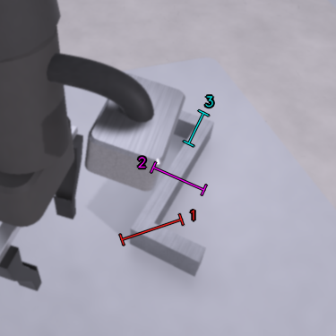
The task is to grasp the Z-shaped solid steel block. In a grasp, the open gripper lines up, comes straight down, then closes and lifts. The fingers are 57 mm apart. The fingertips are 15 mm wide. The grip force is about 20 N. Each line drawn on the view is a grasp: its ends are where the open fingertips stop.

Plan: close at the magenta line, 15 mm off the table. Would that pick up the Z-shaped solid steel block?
Yes
